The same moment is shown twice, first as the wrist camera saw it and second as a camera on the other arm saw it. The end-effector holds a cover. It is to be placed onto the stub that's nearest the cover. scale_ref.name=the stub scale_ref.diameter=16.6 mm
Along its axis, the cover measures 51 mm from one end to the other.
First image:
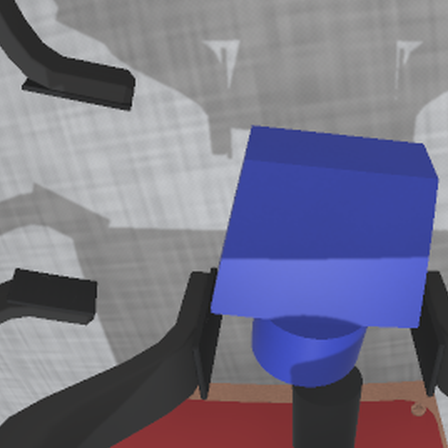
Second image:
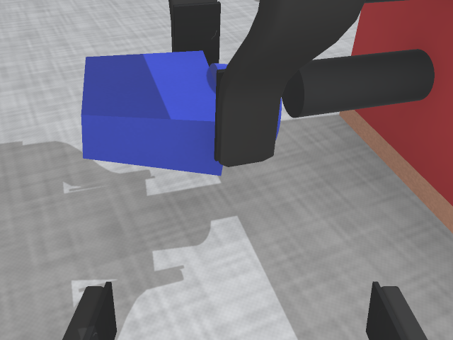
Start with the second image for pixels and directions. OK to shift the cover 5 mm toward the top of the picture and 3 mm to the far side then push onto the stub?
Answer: Not yet. Tilt the cover's rear end 9 deg toward the bottom of the picture and 2 deg to the near side, pivoting on its leading end. Then make that move, and guide it straight on.
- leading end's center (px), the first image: x=305, y=344
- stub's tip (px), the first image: x=327, y=379
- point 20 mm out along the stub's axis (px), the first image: x=330, y=318
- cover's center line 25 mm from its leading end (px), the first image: x=321, y=264
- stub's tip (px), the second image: x=291, y=90
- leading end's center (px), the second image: x=266, y=109
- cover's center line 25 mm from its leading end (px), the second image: x=180, y=107
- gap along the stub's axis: 10 mm
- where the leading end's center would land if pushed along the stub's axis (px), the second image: x=298, y=105
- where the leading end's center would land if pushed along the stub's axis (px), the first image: x=305, y=373
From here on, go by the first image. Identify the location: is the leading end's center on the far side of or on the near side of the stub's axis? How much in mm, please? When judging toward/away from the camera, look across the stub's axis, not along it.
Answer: 2 mm to the far side
